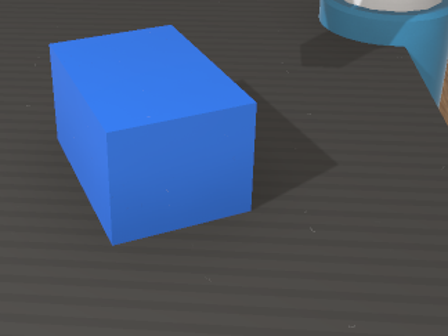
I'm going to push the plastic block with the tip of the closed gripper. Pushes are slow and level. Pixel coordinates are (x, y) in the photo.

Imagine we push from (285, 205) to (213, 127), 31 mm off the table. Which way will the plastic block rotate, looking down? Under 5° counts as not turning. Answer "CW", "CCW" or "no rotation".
CCW
